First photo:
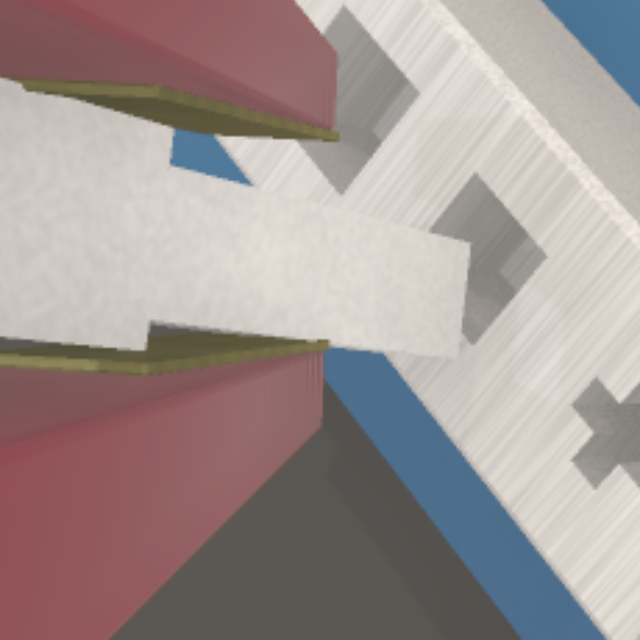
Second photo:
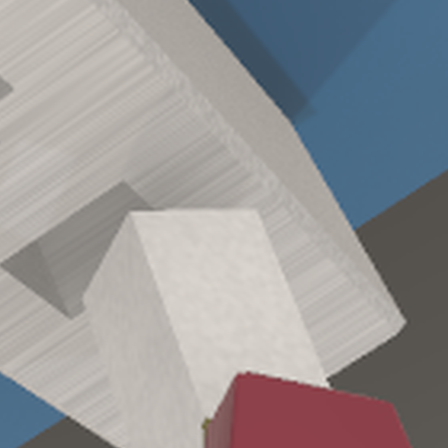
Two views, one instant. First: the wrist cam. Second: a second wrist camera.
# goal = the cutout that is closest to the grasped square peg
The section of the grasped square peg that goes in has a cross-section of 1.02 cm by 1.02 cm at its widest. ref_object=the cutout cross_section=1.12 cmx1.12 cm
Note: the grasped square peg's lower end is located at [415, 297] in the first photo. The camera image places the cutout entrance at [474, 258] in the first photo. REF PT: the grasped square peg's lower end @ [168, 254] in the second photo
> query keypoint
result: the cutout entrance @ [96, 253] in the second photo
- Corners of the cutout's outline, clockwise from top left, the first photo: [475, 171], [547, 256], [473, 346], [403, 260]
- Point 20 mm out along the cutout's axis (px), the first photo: [315, 240]
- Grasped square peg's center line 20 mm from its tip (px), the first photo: [257, 267]
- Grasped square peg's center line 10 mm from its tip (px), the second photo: [211, 368]
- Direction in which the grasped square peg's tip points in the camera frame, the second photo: [-0.29, -0.81, 0.51]
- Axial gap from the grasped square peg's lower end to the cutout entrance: 4 mm
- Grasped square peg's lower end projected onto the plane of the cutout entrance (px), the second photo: [149, 216]
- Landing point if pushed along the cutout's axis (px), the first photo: [443, 299]
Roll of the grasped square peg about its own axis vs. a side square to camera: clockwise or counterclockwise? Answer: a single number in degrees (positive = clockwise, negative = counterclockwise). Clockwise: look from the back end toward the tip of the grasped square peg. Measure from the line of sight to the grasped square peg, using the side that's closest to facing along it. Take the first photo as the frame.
-5
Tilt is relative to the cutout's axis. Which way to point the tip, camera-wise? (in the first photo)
Toward the camera.
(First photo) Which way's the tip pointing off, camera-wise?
Away from the camera.
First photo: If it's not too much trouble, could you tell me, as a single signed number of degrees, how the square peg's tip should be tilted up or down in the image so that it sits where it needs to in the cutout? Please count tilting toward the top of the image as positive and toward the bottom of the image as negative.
+4°
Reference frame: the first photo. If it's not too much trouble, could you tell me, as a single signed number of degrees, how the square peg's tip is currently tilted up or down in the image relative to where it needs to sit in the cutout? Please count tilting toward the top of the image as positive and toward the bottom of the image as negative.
-4°
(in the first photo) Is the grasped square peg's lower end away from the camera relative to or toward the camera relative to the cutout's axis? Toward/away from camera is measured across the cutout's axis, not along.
Away
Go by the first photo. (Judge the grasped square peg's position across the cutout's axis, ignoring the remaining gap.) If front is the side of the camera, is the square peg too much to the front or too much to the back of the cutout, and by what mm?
Too much to the back, 3 mm.
